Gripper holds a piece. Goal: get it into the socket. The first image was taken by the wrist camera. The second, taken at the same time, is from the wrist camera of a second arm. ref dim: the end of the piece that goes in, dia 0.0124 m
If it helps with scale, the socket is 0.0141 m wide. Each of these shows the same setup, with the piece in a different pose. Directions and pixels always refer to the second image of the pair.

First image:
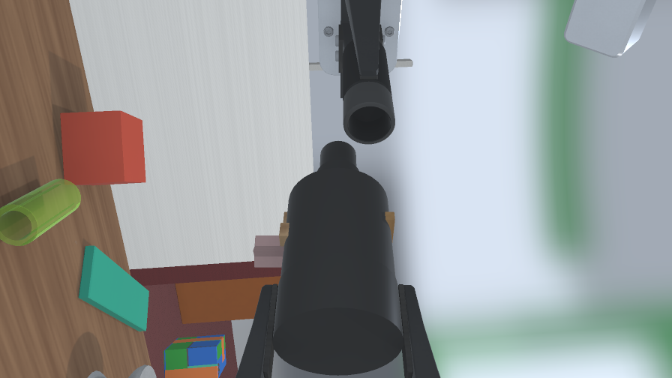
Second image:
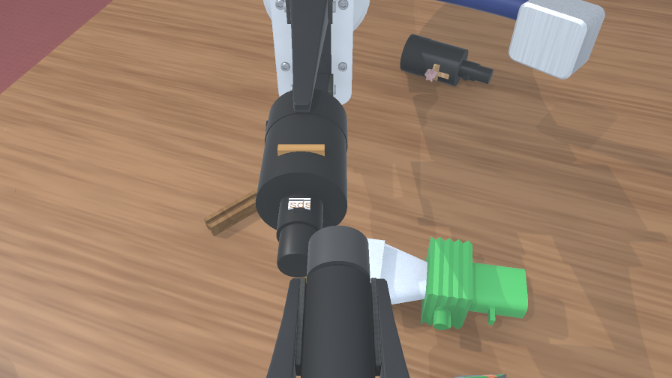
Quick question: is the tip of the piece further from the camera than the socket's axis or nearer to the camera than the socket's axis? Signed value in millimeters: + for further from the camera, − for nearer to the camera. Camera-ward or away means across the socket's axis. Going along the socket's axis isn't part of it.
10.9

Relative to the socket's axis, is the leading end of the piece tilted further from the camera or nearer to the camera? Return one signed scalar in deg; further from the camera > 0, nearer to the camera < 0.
0

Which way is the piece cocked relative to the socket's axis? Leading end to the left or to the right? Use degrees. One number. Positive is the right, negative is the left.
0

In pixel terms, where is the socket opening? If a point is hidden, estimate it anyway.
[338, 244]

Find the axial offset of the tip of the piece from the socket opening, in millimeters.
0.1

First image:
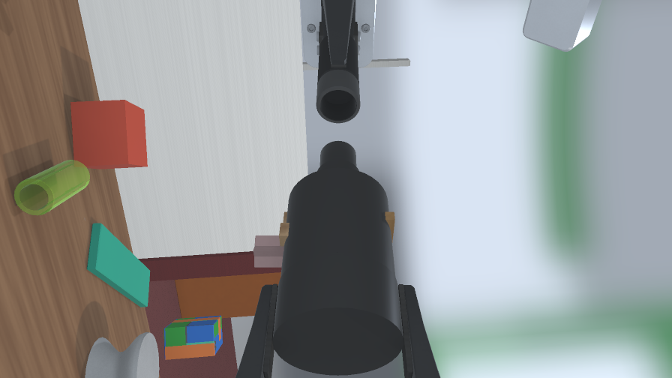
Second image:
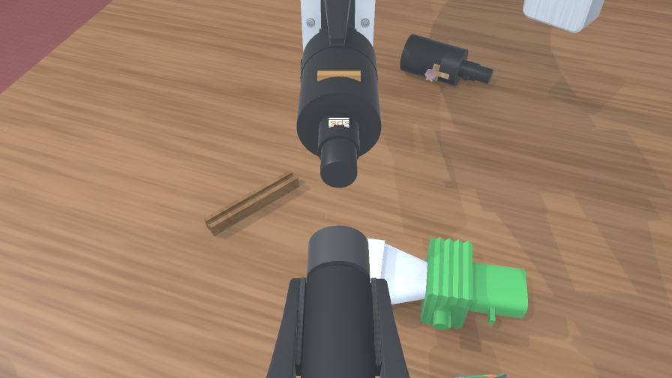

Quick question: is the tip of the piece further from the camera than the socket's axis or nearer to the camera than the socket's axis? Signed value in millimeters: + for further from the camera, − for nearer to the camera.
0.0

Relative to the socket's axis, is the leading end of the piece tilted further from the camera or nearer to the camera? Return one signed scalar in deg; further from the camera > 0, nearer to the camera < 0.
0

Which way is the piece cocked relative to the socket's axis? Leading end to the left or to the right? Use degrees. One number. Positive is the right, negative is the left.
0

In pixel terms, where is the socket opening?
[338, 244]

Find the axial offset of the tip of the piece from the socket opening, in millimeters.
29.6

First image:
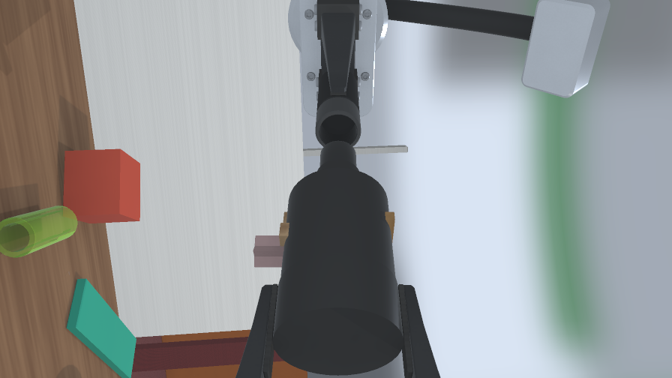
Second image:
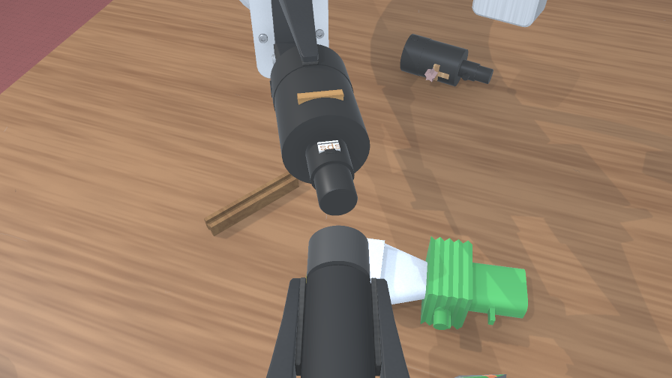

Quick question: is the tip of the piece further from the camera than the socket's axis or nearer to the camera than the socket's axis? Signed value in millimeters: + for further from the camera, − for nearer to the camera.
0.0

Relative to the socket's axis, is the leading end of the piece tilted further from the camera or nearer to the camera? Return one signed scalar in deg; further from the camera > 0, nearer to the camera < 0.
0

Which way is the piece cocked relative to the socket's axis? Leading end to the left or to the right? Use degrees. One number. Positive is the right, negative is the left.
10

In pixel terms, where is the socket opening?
[338, 244]

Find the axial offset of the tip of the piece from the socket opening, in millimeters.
16.9
